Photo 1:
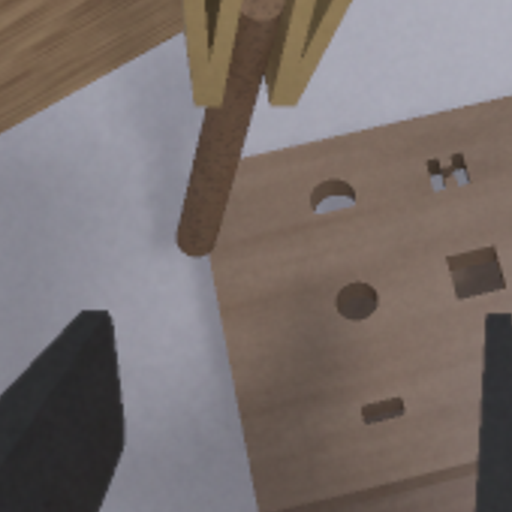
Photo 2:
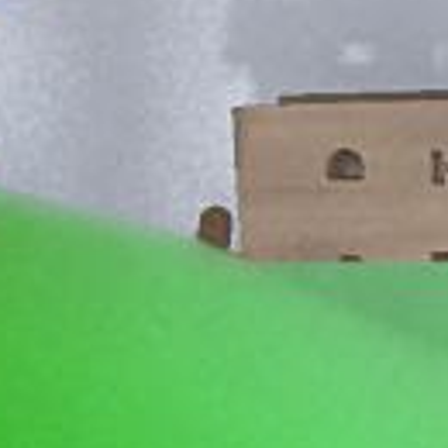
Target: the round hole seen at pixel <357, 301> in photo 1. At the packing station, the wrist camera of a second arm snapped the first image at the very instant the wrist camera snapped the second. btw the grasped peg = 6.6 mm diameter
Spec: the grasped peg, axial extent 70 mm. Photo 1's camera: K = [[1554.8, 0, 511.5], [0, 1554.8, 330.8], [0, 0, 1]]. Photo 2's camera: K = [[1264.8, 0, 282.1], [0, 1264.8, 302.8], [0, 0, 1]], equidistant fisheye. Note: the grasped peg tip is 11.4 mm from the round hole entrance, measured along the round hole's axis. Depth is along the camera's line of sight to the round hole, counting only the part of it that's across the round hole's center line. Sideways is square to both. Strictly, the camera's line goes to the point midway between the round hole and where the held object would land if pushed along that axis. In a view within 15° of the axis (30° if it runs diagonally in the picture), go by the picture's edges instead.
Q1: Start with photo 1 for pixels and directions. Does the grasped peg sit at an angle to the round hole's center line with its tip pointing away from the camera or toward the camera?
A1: away
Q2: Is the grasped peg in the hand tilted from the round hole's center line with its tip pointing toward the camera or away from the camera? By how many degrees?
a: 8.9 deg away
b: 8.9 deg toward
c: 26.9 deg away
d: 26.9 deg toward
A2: a
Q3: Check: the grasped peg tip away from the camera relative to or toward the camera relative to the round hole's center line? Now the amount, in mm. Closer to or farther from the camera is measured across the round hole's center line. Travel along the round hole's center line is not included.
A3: away, 15 mm
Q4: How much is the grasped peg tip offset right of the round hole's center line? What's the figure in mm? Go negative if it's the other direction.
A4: -22
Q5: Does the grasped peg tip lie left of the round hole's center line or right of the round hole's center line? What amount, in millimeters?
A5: left, 22 mm
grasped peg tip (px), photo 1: (195, 239)
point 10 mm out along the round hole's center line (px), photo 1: (349, 273)
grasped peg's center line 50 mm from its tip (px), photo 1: (237, 81)
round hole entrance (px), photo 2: (349, 272)
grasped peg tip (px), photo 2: (216, 221)
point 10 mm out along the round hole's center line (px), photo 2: (336, 282)
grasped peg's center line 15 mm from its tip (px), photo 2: (212, 243)
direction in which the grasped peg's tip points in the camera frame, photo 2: [0.00, -0.34, 0.94]
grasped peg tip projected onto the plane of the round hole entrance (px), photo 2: (236, 212)
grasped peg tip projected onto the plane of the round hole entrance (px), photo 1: (210, 271)
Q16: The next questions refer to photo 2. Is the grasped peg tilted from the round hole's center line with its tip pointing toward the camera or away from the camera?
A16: away
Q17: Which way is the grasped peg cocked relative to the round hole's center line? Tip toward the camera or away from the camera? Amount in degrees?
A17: away, 12.5 deg
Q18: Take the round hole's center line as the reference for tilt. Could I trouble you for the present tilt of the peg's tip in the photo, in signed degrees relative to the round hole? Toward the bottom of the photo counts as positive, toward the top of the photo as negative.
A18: -14.5°
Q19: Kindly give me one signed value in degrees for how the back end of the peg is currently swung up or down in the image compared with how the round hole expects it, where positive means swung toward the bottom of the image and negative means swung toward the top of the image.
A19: +14.5°
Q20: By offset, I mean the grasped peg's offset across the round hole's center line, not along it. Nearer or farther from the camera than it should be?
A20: farther
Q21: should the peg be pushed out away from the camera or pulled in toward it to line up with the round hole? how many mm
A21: pulled in toward the camera, 14 mm
